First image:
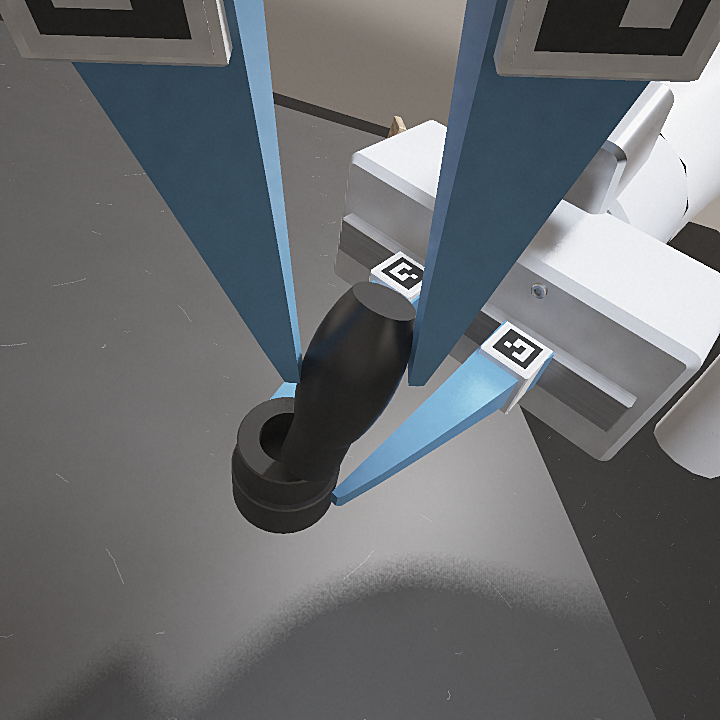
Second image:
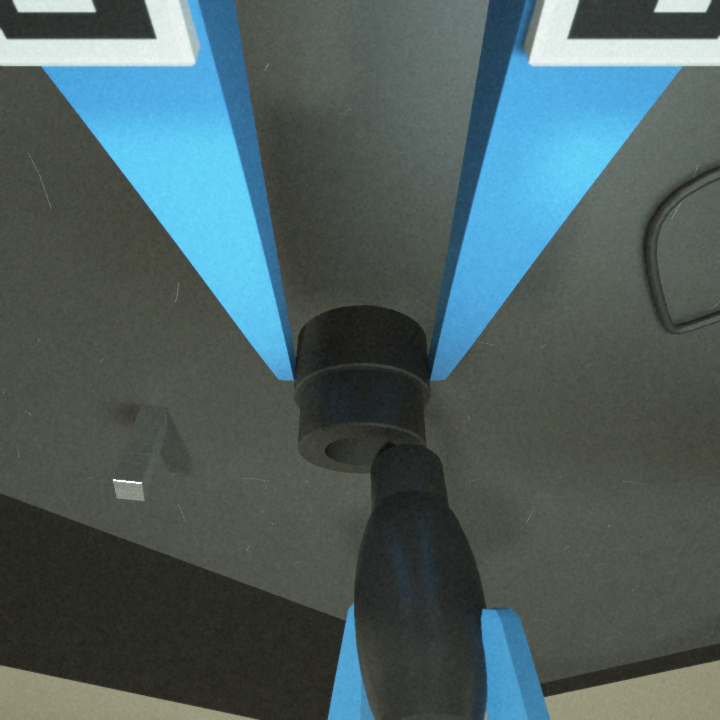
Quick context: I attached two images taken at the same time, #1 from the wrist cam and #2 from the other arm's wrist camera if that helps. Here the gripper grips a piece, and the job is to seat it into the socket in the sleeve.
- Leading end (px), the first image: (308, 460)
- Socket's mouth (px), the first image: (289, 437)
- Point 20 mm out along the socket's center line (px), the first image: (294, 384)
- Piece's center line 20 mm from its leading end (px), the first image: (340, 392)
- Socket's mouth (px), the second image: (362, 451)
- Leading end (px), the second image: (406, 467)
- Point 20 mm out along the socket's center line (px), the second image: (361, 565)
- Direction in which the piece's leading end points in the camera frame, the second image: [-0.01, -0.62, 0.78]
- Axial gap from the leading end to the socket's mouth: 2 mm
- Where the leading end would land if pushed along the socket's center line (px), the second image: (405, 455)
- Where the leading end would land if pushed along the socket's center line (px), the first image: (308, 465)
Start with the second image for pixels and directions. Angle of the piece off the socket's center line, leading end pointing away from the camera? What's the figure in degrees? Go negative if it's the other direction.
20
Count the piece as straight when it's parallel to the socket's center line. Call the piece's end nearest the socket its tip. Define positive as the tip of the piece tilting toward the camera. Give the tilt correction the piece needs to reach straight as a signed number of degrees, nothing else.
20
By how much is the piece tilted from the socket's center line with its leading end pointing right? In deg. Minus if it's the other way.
-1
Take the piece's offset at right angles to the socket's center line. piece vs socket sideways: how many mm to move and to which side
8 mm, left
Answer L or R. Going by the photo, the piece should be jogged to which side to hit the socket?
L
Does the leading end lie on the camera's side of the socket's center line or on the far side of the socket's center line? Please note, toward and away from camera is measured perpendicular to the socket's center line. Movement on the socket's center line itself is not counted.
Far side
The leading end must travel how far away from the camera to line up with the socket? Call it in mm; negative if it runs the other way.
-2
